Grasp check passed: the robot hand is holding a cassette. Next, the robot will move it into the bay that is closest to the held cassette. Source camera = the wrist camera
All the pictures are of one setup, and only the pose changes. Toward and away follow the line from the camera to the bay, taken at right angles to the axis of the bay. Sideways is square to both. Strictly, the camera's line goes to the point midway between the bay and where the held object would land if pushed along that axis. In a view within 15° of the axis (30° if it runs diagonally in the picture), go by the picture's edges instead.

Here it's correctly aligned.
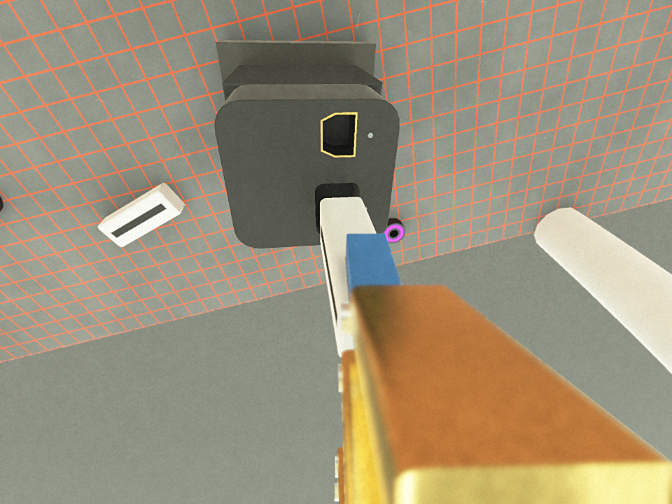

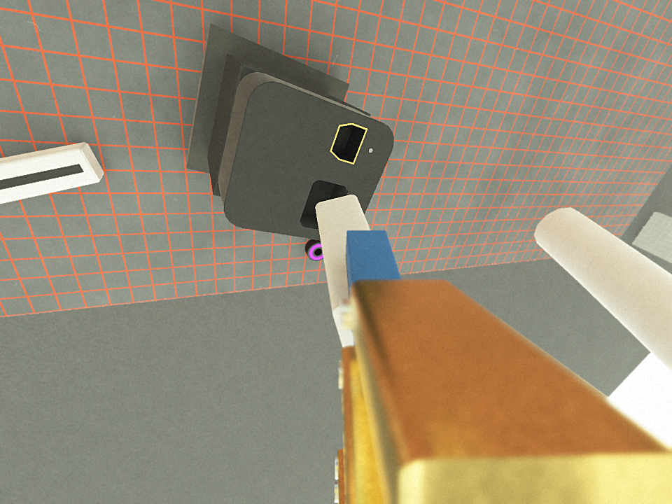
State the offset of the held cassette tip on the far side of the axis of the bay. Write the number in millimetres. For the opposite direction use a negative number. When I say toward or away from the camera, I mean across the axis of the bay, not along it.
-6
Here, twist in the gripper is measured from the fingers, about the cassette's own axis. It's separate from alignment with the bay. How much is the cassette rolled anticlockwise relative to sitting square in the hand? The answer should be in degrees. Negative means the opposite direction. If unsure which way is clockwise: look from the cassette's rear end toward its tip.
12
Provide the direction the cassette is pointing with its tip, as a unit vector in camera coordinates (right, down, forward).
[-0.13, -0.58, 0.81]

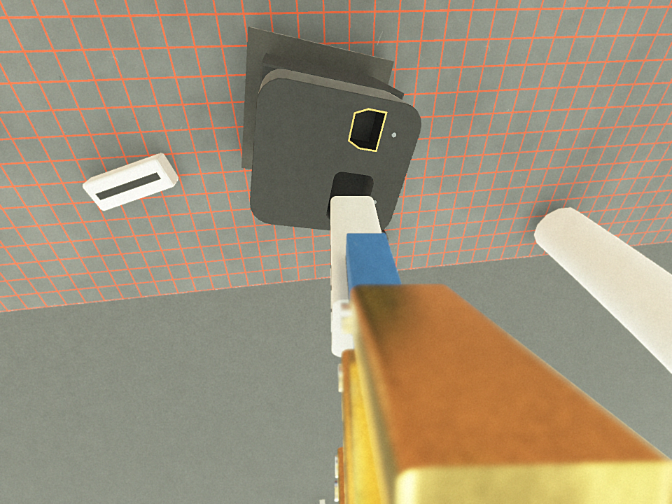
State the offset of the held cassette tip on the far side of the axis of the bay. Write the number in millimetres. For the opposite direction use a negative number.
-2
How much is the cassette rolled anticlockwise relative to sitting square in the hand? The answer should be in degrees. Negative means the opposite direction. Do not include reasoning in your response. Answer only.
0
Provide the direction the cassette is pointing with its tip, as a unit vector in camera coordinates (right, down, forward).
[-0.02, -0.59, 0.81]

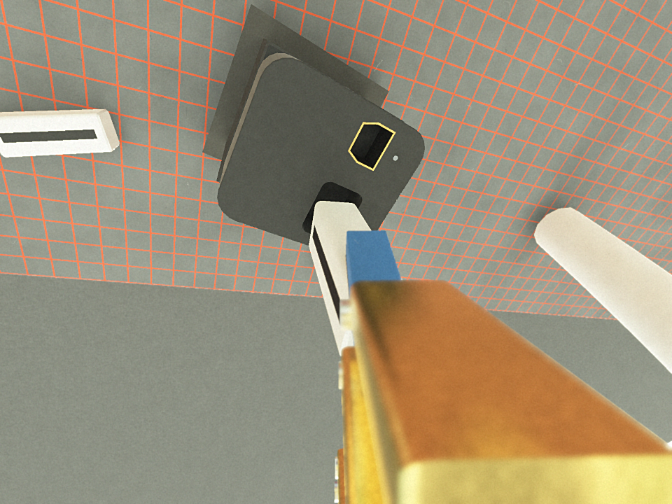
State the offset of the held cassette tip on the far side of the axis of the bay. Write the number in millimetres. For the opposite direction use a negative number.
2
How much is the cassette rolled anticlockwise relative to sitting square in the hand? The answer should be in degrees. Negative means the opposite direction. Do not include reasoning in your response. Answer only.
-10
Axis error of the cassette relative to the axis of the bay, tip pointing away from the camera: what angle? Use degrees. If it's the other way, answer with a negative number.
0
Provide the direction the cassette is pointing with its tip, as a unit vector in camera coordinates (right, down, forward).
[-0.22, -0.54, 0.81]

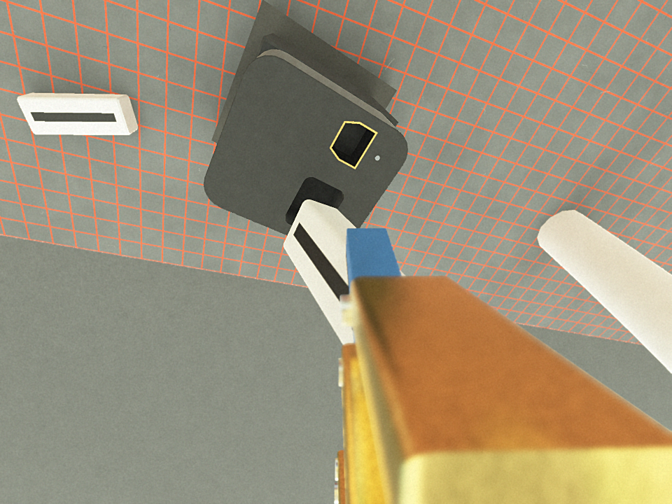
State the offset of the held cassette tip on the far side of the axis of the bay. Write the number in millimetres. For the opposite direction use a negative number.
2
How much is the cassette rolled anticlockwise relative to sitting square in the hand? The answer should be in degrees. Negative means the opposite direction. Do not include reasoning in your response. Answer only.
-29
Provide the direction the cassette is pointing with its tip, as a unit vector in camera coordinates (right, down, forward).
[-0.43, -0.52, 0.74]

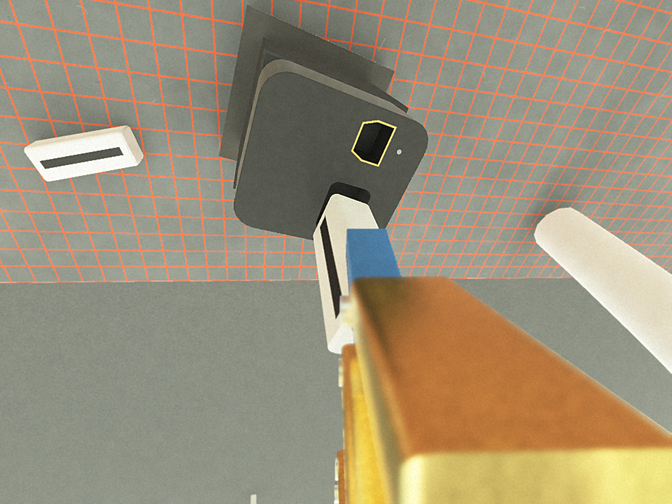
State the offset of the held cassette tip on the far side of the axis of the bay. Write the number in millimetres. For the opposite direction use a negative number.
-2
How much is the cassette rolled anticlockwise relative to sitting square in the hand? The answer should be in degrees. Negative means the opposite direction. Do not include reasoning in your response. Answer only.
-23
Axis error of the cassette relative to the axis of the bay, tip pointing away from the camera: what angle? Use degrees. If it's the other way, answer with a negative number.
2
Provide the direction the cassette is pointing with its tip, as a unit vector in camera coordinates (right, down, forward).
[-0.13, -0.58, 0.81]

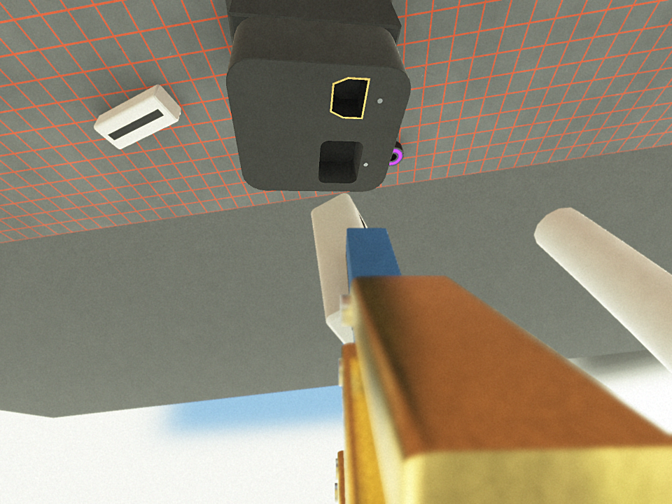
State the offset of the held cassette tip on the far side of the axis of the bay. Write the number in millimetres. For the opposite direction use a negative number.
1
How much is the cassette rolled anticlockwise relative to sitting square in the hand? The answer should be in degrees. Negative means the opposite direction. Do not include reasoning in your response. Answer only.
29
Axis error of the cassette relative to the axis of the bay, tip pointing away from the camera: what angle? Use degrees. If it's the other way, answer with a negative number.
20
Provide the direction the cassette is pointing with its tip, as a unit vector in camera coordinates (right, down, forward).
[-0.13, -0.58, 0.81]

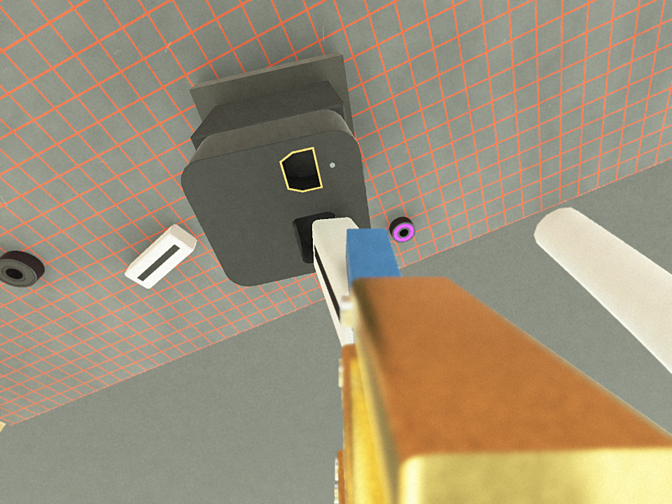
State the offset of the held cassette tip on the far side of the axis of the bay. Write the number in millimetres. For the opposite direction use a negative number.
0
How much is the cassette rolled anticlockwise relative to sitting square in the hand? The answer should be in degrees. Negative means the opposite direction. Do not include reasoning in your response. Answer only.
0
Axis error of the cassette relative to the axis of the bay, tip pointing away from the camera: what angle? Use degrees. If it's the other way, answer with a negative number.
11
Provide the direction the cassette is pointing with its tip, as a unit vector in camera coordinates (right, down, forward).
[-0.21, -0.39, 0.90]
